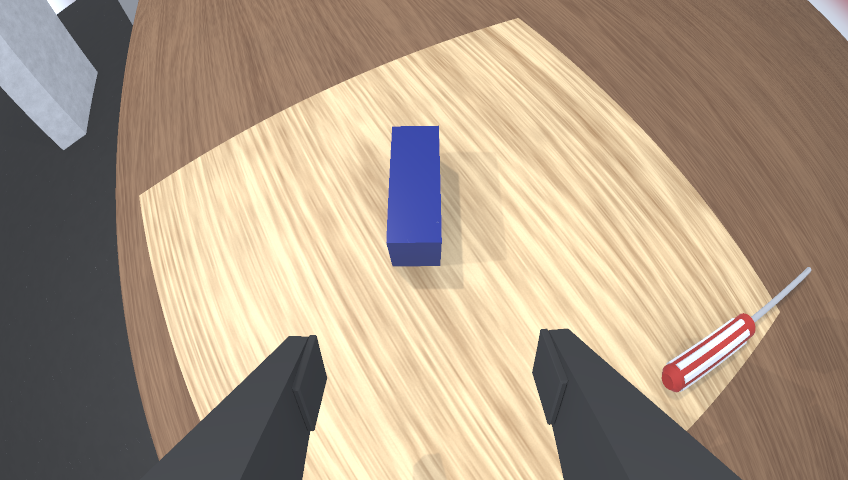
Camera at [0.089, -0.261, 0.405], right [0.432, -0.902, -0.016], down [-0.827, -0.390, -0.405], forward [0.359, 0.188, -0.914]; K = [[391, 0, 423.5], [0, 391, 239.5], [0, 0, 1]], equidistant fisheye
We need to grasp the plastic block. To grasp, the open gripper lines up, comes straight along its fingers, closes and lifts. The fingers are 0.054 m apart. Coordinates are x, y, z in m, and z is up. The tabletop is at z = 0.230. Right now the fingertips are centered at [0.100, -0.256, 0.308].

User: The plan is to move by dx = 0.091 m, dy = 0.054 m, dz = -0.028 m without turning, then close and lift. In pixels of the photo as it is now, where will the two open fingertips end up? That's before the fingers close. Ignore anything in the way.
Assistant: [345, 112] and [470, 108]

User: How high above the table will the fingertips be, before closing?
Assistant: 0.050 m

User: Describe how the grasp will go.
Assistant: The fingers miss it, and close on air.
